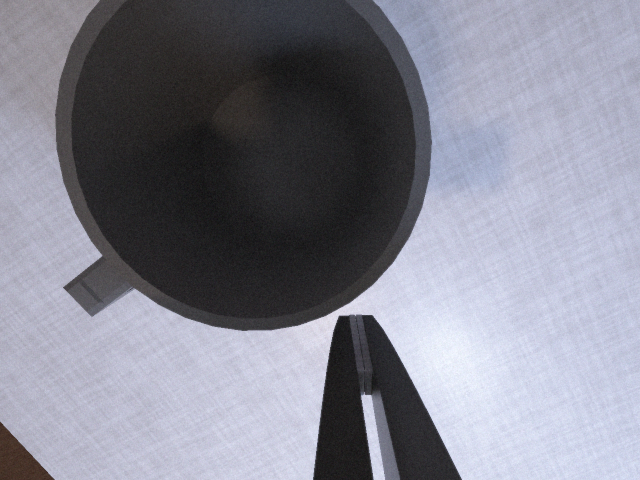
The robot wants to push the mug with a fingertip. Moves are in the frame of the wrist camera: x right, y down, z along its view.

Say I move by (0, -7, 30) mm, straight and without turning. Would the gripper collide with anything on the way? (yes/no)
no

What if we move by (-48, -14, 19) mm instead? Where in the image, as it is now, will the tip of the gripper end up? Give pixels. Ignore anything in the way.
(237, 278)
